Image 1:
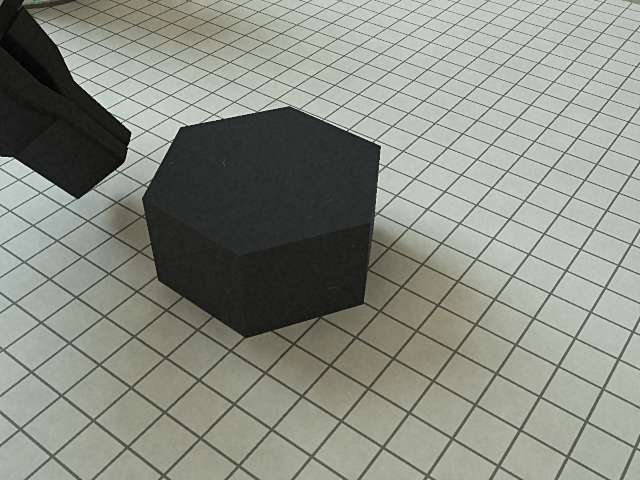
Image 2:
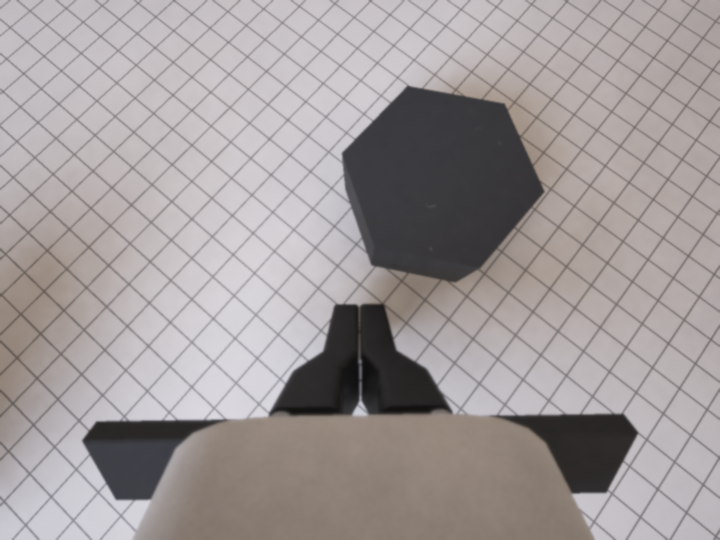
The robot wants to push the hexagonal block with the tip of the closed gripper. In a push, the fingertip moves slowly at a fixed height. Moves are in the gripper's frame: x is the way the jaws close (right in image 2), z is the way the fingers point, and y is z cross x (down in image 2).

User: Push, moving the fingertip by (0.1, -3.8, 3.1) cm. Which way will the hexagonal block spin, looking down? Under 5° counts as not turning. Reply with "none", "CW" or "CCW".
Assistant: CW
